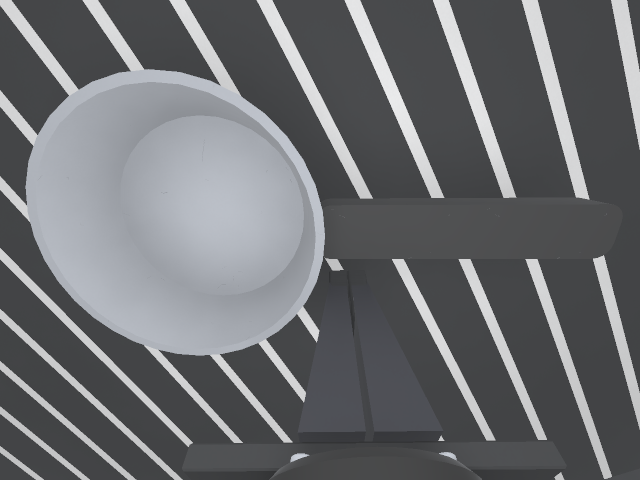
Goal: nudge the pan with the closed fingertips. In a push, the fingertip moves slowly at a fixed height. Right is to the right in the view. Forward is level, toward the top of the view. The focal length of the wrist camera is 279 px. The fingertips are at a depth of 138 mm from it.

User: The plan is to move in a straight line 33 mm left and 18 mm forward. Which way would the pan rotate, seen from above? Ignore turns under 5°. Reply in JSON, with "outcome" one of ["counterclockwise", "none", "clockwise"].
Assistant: {"outcome": "none"}

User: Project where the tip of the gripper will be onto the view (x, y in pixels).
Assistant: (278, 247)

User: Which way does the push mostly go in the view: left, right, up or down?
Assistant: left

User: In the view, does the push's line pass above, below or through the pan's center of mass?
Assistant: Through it

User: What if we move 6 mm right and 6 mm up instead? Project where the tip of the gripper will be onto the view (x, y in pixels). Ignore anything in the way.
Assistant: (360, 287)
